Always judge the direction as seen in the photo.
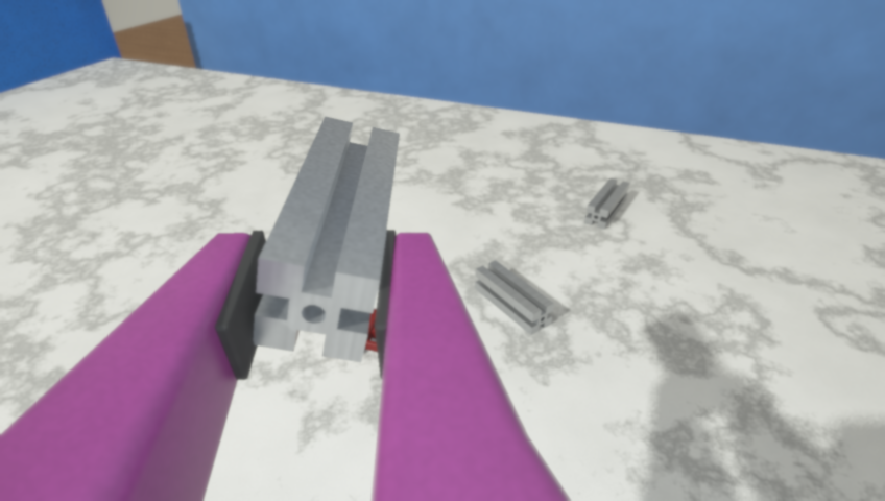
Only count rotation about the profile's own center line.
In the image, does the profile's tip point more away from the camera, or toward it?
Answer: Away
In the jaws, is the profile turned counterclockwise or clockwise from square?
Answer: Clockwise
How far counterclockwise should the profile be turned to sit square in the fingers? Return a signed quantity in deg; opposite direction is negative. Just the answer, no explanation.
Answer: 13
